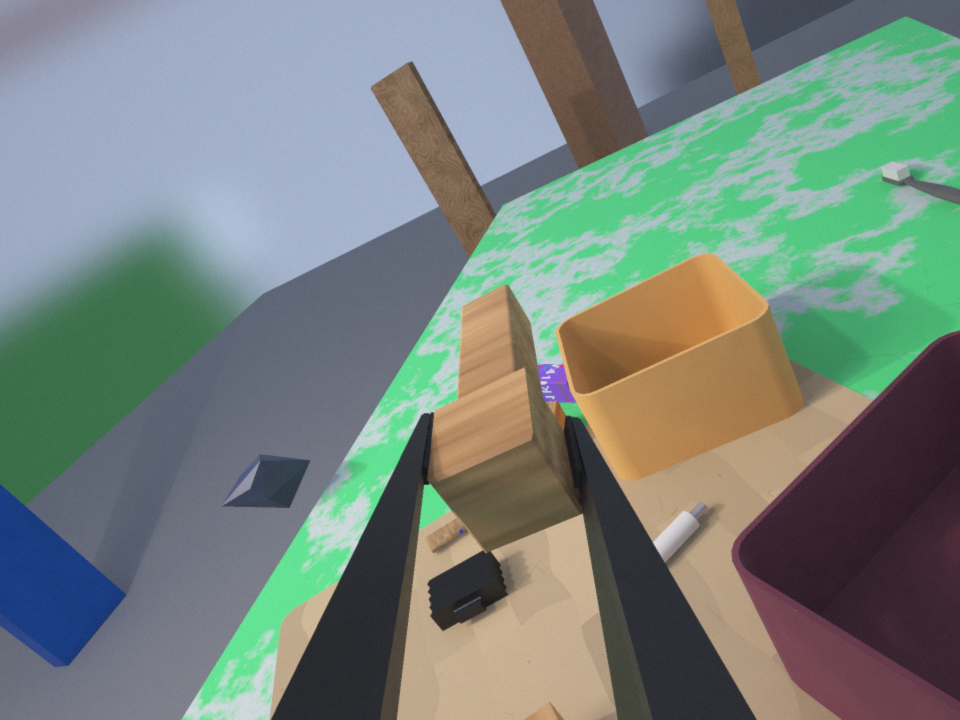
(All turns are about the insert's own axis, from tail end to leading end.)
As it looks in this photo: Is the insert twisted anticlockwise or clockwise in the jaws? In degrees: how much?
31.0° anticlockwise
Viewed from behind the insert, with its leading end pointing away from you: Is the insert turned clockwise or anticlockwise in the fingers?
Anticlockwise
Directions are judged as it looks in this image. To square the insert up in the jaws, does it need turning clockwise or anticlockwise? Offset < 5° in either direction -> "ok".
Clockwise
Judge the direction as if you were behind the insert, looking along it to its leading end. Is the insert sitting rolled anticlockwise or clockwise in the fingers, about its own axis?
Anticlockwise
